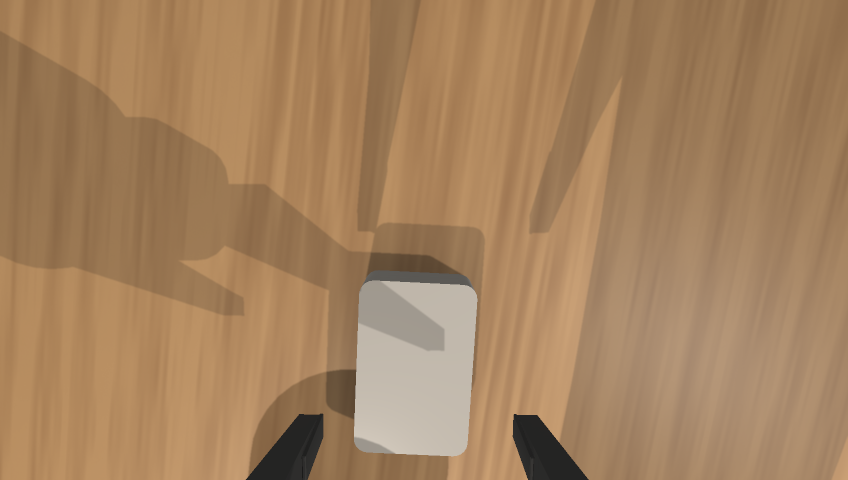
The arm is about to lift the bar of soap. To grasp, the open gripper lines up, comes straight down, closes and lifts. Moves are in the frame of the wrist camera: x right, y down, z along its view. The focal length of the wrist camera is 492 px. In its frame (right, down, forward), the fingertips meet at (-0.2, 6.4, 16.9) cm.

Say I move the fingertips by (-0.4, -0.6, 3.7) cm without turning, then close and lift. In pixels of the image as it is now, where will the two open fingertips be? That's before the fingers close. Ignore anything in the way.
(333, 377) and (488, 378)

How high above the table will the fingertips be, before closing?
2.7 cm

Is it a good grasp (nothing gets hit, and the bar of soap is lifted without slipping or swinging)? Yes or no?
No
